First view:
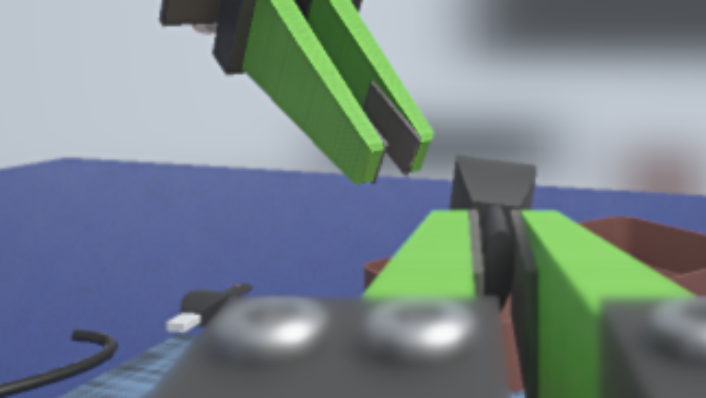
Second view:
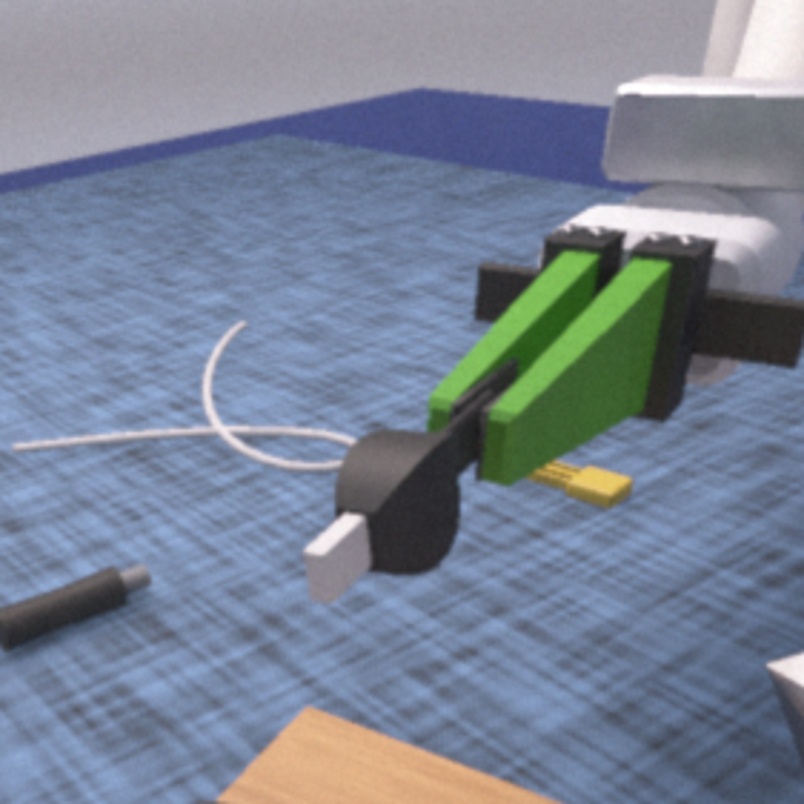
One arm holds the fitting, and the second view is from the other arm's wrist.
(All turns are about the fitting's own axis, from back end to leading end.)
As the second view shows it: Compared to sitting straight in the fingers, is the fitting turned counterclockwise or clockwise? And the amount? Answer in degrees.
8 degrees counterclockwise

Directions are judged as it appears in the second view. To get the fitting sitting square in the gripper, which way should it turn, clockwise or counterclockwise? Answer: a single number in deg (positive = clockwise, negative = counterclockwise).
+8

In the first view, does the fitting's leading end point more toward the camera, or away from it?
away
